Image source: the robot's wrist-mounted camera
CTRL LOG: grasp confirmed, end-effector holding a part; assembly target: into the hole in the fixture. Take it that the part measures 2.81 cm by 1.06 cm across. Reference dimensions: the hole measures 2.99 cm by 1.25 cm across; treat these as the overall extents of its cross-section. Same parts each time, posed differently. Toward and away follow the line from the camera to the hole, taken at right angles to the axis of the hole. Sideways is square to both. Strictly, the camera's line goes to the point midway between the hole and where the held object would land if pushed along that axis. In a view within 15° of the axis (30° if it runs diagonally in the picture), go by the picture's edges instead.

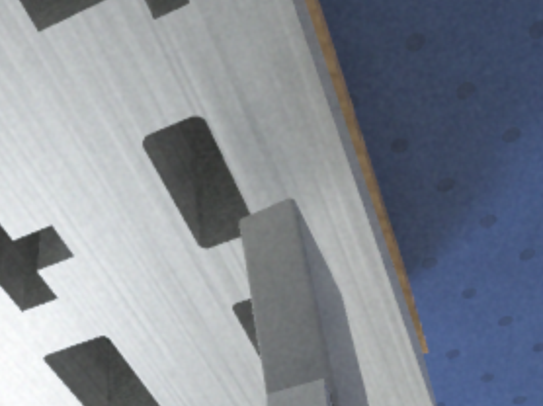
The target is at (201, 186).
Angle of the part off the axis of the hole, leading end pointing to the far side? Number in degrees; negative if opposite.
0
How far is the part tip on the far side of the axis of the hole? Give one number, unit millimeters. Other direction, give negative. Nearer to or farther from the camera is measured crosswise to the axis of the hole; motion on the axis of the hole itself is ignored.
8.2
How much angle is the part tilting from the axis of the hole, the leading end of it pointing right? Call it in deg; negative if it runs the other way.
-1
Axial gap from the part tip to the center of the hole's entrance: 14.7 mm

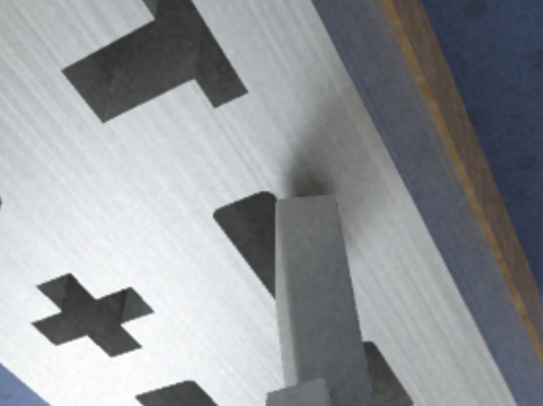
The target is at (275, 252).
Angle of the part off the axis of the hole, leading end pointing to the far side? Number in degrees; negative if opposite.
3
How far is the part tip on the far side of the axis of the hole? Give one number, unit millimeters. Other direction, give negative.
-2.5
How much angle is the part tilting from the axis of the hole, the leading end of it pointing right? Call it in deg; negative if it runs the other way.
-6
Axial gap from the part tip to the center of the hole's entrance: 2.8 mm

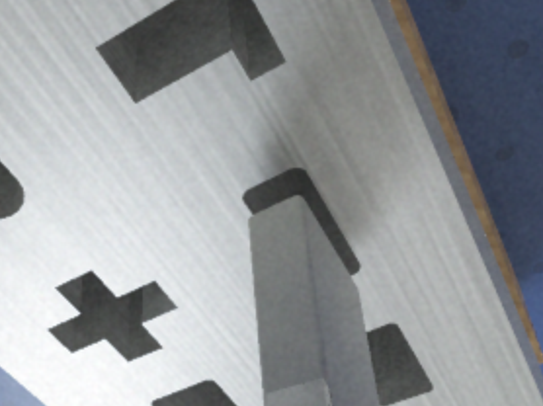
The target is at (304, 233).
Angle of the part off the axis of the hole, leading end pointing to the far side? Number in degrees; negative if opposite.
0
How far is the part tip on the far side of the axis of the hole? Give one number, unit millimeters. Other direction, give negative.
0.2
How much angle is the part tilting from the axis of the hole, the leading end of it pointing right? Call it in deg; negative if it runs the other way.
0
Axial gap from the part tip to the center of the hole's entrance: 5.4 mm

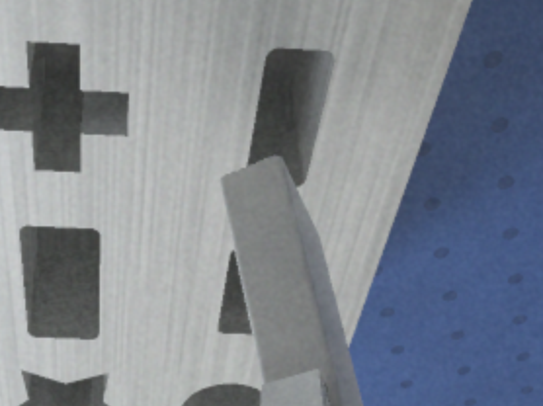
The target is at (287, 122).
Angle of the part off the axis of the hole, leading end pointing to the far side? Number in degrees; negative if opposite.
-15
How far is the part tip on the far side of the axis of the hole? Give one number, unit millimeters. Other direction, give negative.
-1.7
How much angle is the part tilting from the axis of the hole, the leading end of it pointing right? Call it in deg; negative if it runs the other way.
-5
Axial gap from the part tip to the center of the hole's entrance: 25.3 mm

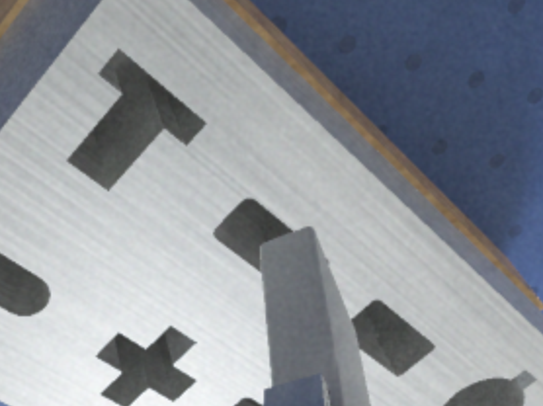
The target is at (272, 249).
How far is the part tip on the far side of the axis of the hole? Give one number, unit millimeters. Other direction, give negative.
-13.5
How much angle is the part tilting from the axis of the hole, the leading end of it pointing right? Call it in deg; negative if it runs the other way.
10
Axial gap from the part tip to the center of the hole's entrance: 35.5 mm
